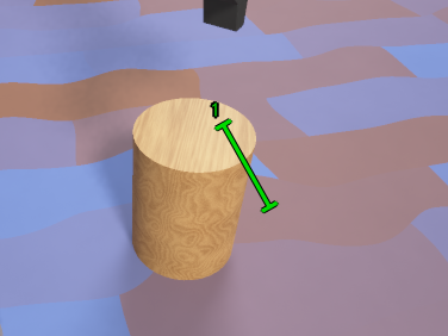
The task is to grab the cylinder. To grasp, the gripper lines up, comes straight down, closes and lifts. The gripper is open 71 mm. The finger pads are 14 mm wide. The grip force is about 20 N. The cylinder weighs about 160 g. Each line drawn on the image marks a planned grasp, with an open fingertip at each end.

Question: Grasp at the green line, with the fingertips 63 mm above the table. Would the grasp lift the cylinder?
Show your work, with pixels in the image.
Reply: Open fingertips: (223, 124) and (269, 207)
Way in: clear.
The fingers overlap it by 23 mm from their tips.
They meet a corner or a slope.
That's too steep for friction to hold.
Answer: No
